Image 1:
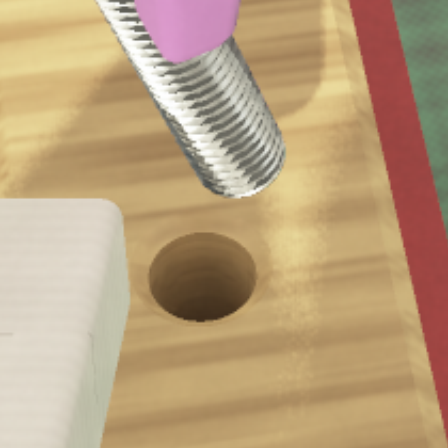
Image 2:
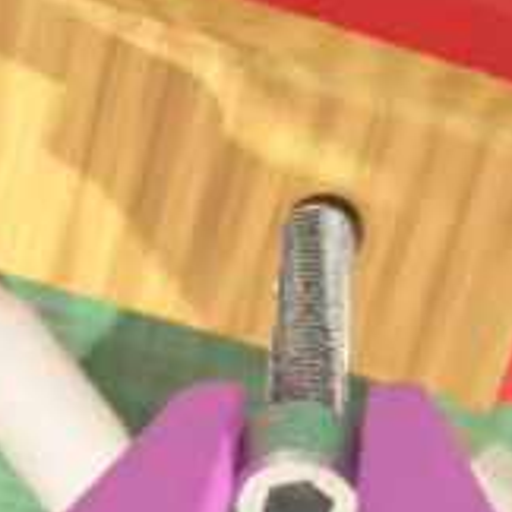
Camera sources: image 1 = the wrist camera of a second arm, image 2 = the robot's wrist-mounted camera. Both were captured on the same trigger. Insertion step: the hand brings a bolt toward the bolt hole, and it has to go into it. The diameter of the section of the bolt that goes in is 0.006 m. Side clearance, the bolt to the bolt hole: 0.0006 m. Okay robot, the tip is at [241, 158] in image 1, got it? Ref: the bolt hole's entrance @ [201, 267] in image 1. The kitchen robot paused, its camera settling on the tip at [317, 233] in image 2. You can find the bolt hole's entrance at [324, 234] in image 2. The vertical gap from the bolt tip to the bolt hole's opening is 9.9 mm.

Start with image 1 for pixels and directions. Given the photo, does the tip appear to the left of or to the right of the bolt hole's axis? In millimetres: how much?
3.1 mm right
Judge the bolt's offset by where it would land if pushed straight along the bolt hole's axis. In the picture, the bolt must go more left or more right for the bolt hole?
More left
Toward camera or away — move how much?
1.1 mm toward the camera.
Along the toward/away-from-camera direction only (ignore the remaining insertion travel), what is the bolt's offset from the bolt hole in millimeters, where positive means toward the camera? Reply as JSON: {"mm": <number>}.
{"mm": -1.1}
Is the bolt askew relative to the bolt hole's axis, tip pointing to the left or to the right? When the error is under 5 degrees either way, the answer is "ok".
right
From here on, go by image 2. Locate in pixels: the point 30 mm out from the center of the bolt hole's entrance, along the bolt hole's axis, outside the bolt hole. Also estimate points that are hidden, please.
[300, 358]
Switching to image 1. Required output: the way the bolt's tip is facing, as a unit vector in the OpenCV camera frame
[0.17, 0.42, 0.89]
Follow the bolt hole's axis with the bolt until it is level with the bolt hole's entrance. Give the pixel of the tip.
[247, 249]
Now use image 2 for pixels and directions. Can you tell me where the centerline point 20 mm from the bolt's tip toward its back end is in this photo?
[307, 376]
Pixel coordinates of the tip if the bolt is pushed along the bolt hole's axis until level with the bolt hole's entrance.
[324, 198]
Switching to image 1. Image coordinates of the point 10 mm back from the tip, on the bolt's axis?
[197, 77]
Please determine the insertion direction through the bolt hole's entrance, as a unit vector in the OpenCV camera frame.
[-0.04, 0.55, 0.84]
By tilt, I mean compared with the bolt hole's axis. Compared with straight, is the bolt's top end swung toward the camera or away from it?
The top end is swung toward the camera.
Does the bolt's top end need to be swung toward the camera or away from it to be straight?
The top end needs to be swung away from the camera.
